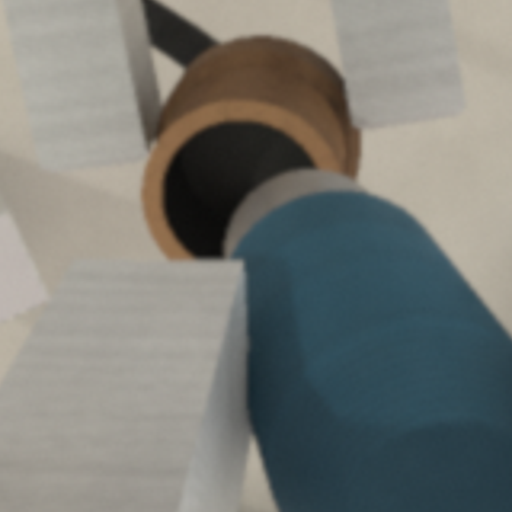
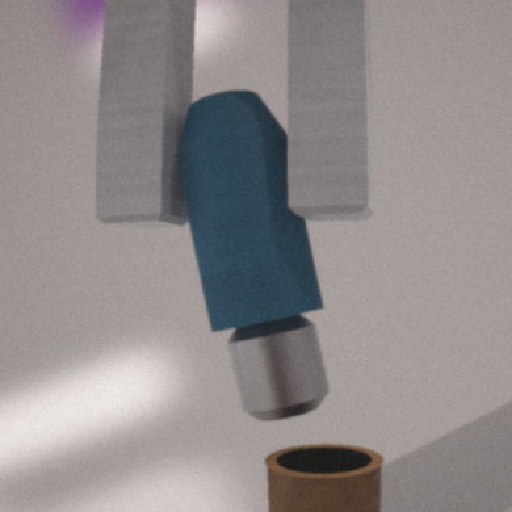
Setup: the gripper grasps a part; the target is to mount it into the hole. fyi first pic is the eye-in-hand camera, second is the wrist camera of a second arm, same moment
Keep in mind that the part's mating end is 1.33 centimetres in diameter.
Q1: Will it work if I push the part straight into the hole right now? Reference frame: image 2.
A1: No. Swing the part's tail end 11° to the right, pivoting on its tip. Move the part 5 mm to the right and 3 mm toward the viewer. Then guide it straight in.
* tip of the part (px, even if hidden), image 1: (305, 241)
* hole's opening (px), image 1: (242, 198)
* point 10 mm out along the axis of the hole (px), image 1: (231, 235)
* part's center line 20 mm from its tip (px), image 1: (350, 329)
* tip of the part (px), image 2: (288, 412)
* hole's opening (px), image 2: (324, 459)
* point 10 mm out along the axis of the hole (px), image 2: (323, 392)
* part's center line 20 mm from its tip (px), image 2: (259, 279)
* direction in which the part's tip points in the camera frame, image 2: [0.21, 0.98, 0.05]
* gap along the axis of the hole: 7 mm
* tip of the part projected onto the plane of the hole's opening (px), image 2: (289, 455)
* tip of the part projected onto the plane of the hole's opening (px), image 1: (308, 216)
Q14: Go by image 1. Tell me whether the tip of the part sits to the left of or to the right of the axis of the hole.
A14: right
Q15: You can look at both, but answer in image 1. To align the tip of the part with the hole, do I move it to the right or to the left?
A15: left
